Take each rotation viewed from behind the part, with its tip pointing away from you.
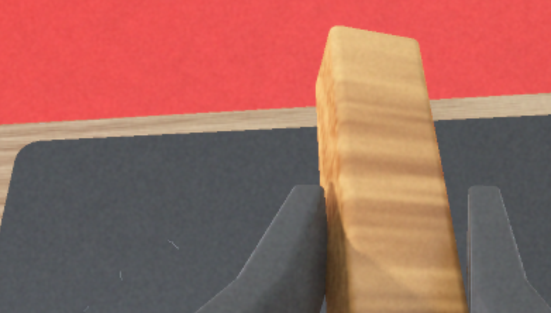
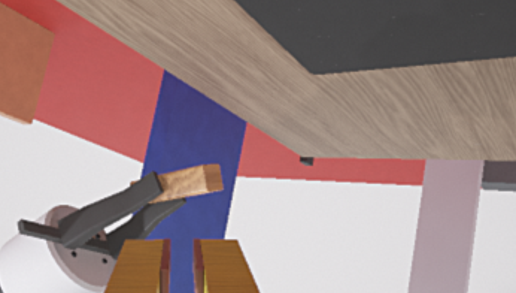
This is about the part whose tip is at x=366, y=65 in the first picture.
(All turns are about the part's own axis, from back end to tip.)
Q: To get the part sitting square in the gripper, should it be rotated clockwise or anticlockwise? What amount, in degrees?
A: 19 degrees anticlockwise
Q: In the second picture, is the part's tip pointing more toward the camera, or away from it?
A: Toward
